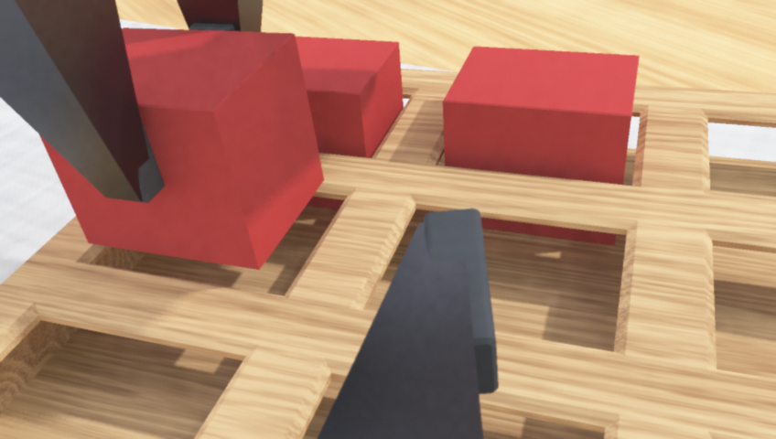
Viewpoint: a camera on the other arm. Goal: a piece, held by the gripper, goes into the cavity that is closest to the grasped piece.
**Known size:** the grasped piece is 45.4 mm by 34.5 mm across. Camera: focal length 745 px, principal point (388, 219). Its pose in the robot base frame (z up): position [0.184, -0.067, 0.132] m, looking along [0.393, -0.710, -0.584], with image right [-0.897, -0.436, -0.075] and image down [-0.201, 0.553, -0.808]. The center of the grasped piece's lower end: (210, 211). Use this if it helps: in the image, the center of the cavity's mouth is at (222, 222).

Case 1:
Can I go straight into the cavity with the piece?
No. Tilt the piece's rear end 3° right, pivoting on its leading end. Shift the piece 2.2 mm right and 1.6 mm toward the camera. Then push it straight in.
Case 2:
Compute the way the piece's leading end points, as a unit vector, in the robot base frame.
[-0.03, -0.03, -1.00]
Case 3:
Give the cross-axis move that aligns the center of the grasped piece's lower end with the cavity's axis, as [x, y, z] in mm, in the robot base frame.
[-2.7, -0.4, 0.0]
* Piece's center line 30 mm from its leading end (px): (174, 100)
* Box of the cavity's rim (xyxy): [87, 169, 347, 290]
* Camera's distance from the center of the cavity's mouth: 18.4 cm
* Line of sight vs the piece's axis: 57°
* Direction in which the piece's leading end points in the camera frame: [0.12, 0.80, 0.59]
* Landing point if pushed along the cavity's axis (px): (212, 221)
